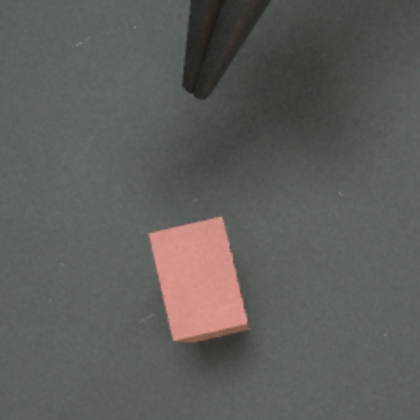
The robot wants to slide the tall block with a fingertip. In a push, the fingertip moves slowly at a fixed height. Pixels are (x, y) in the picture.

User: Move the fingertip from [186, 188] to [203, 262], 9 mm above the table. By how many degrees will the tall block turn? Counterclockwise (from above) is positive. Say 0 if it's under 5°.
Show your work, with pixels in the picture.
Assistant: In the picture, it goes mostly down.
The center of mass is at [205, 287]. Projected to the push's height, it's at [210, 293].
The push's line passes through the center of mass.
Pushing down, through the center of mass, slides it with almost no turn.
Answer: 0
